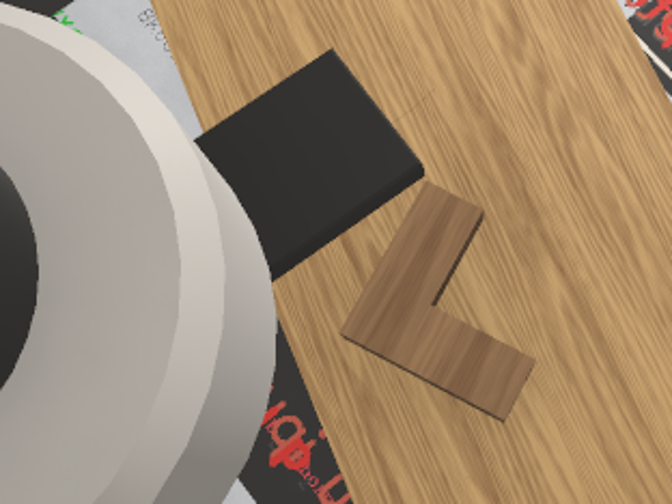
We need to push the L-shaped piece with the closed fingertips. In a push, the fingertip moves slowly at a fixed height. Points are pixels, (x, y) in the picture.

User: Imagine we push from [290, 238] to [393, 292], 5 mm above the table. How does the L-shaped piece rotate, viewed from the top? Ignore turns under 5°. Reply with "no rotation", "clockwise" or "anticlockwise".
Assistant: no rotation

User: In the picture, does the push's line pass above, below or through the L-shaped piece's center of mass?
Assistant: Through it

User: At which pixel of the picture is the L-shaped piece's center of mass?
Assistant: [434, 309]

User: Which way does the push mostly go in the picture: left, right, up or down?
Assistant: right
